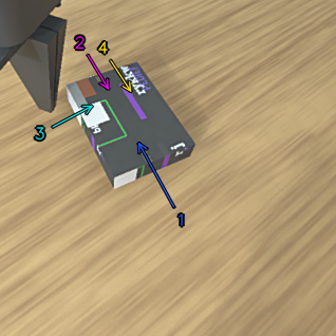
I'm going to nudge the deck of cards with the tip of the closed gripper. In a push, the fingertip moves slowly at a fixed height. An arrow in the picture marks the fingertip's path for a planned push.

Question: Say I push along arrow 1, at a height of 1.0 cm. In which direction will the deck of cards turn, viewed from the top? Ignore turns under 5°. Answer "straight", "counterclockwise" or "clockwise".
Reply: straight
